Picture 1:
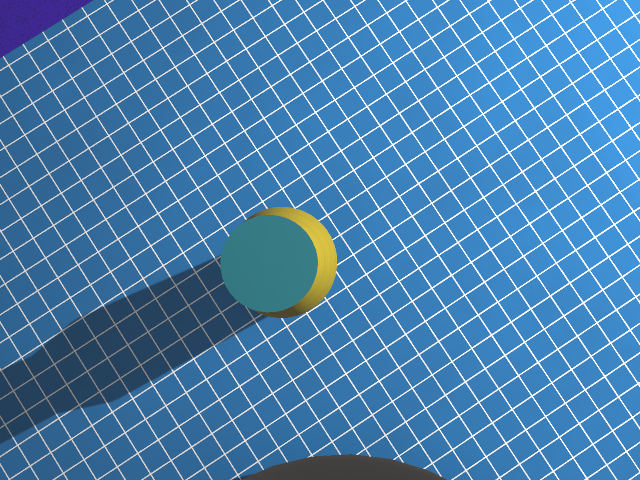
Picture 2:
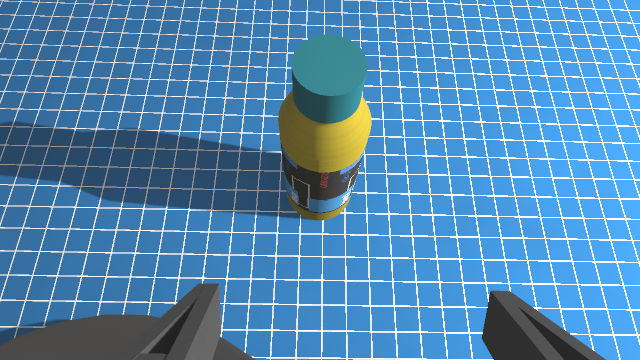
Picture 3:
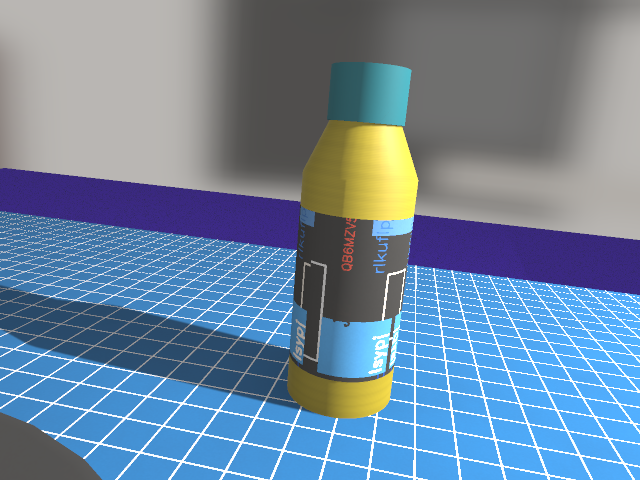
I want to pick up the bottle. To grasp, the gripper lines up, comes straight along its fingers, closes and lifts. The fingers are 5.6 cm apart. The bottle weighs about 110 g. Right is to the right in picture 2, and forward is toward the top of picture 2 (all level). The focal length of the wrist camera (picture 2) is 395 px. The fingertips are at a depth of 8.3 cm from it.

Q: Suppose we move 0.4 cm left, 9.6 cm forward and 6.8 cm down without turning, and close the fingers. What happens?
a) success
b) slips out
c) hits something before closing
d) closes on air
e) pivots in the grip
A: a

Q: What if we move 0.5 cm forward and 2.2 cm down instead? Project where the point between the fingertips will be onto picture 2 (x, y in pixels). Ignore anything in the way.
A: (344, 299)
